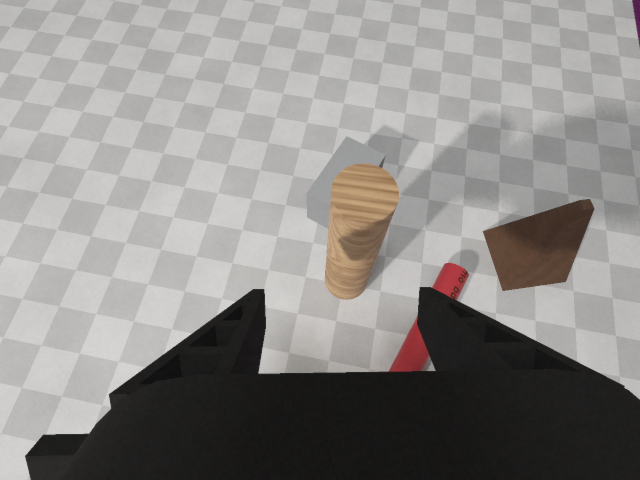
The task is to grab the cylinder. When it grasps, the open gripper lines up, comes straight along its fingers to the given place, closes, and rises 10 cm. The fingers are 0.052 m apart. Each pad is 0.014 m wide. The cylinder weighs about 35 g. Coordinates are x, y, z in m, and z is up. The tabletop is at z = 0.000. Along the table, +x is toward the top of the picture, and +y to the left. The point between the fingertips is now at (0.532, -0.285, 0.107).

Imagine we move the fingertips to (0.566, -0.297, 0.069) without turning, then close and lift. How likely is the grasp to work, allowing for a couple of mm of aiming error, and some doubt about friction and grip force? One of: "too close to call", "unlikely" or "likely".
too close to call

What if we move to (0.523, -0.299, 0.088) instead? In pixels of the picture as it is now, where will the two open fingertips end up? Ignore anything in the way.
(306, 344) and (445, 342)

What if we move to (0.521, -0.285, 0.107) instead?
(263, 340) and (421, 337)

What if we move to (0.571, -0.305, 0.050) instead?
(320, 260) and (423, 259)
